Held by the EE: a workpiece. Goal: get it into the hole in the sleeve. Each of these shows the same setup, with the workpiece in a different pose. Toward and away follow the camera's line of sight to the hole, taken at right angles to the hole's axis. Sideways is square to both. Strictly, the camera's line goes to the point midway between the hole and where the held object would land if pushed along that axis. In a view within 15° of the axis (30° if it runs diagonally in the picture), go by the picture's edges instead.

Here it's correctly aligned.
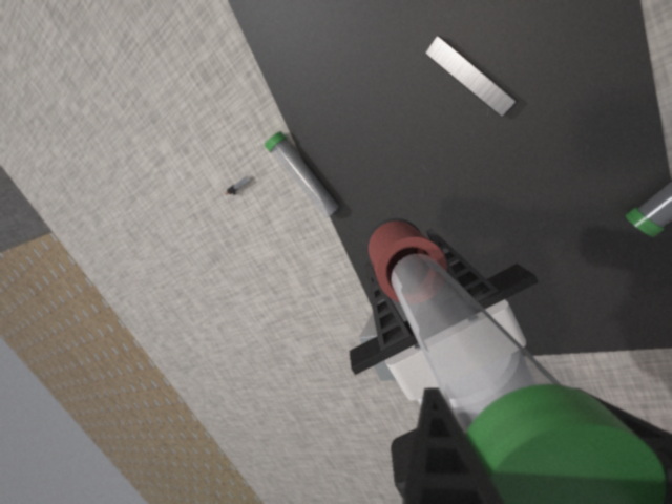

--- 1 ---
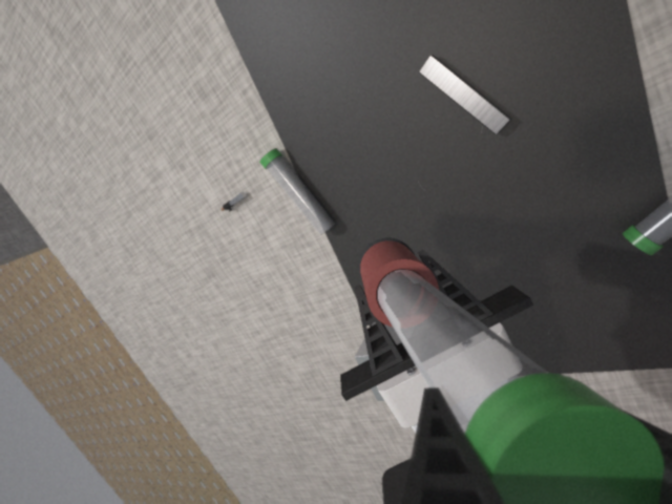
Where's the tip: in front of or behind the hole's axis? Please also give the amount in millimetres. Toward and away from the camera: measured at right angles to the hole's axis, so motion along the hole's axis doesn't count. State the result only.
In front, 2 mm

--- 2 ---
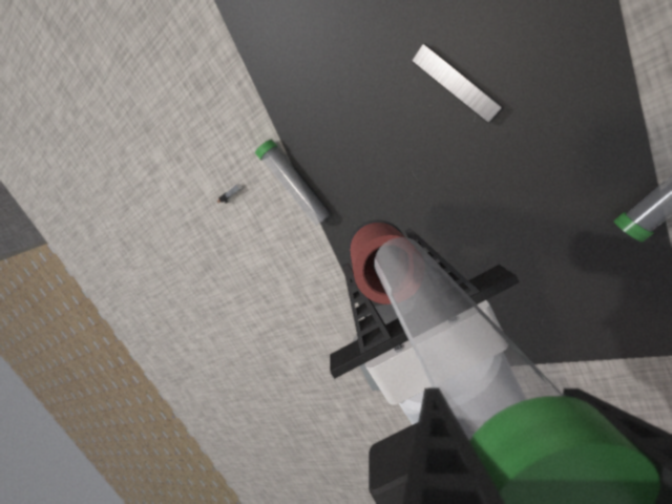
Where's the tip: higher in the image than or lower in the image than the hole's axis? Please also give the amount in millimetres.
Higher, 7 mm

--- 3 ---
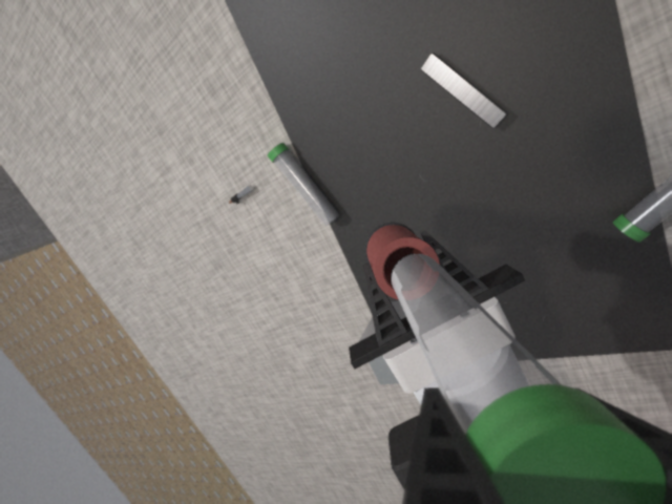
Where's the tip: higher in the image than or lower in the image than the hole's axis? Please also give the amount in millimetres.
Higher, 2 mm

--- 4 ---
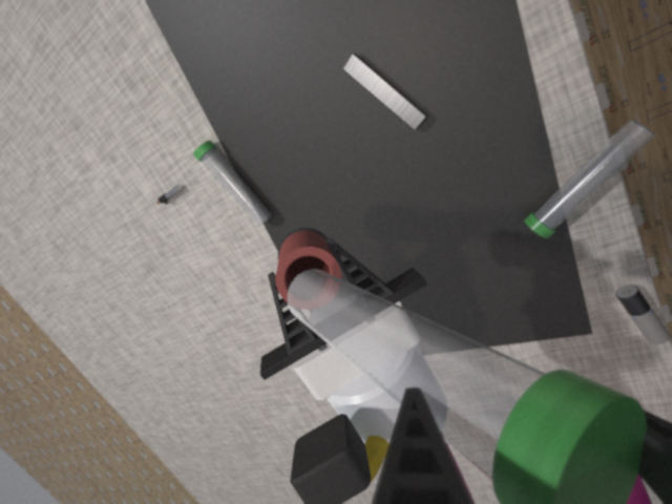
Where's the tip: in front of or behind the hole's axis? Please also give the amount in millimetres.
In front, 2 mm

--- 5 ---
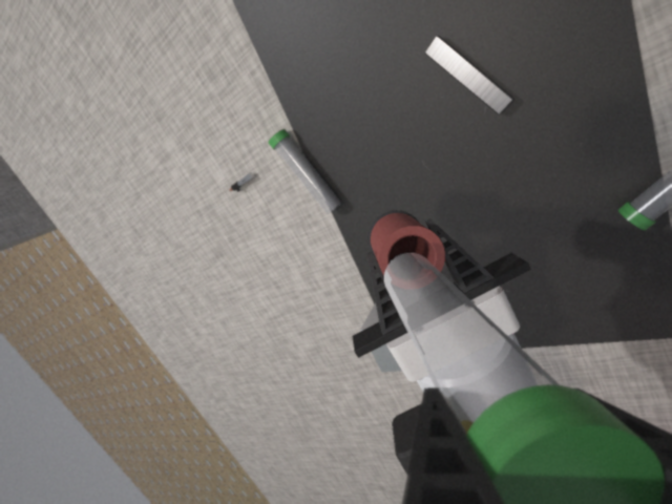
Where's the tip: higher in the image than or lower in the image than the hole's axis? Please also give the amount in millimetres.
Lower, 3 mm

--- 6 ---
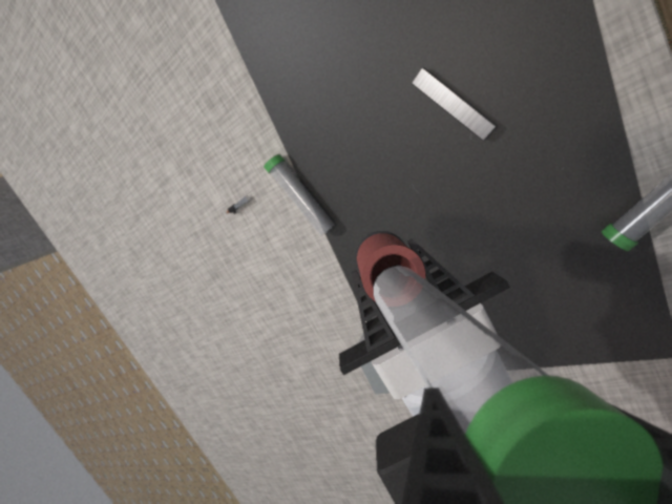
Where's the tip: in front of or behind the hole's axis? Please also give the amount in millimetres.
In front, 1 mm

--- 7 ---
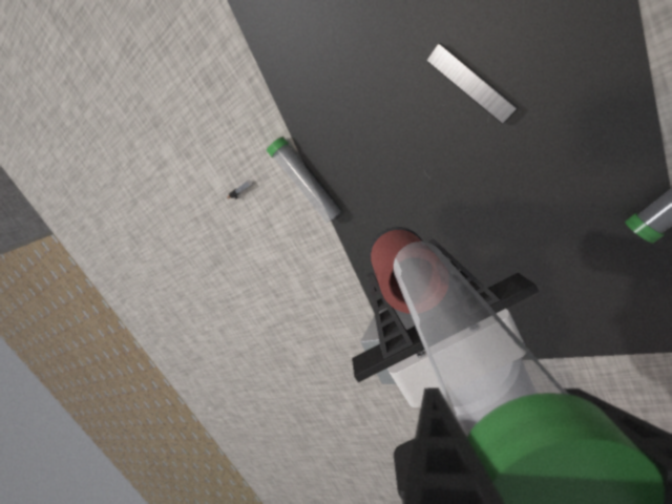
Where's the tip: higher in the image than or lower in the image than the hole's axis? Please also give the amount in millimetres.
Higher, 12 mm
